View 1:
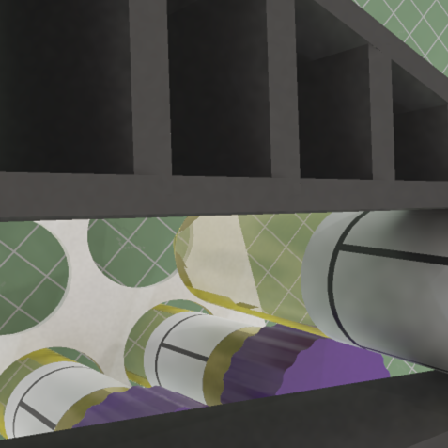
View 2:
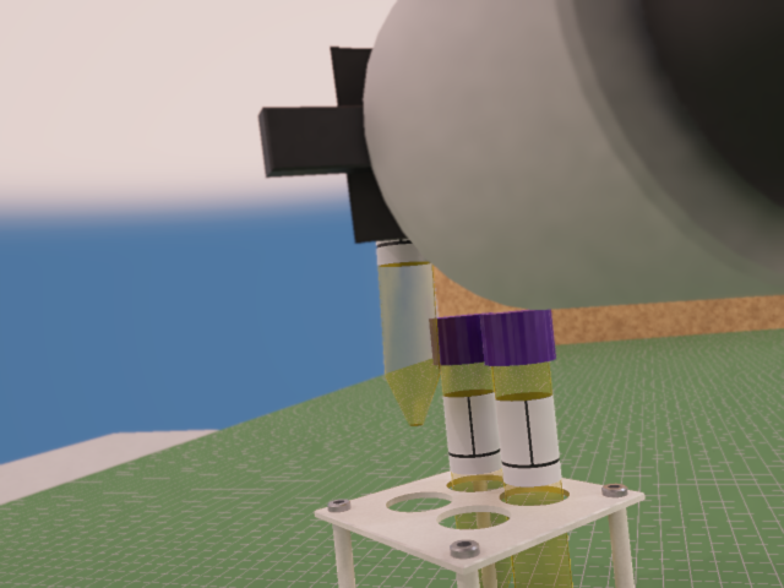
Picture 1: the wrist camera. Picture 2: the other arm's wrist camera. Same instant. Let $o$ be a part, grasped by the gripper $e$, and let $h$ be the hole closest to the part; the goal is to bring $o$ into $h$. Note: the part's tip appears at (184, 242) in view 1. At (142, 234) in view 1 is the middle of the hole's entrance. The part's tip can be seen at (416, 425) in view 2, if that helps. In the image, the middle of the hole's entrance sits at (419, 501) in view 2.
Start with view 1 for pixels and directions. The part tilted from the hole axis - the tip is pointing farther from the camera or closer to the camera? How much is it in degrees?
0.3 deg closer
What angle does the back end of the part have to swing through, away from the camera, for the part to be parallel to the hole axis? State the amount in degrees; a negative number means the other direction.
-0.3
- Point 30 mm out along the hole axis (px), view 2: (409, 399)
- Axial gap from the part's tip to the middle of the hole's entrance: 23 mm
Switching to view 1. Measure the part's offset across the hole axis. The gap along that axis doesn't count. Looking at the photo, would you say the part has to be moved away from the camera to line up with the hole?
Yes
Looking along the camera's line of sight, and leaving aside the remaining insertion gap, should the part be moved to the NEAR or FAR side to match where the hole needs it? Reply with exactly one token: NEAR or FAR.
FAR
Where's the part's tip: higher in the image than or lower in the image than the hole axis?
Lower
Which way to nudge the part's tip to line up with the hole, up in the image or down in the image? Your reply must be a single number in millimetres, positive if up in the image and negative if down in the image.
+1
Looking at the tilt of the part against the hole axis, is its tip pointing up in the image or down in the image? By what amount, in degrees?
2.1 deg up
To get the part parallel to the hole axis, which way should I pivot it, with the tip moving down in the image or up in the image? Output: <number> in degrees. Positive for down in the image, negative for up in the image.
+2.1
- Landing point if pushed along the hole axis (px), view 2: (424, 502)
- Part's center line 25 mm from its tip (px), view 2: (410, 339)
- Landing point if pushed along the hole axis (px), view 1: (131, 238)
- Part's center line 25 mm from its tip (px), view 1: (263, 256)
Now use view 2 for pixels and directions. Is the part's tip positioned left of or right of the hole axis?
Right
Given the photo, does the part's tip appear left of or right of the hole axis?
Right
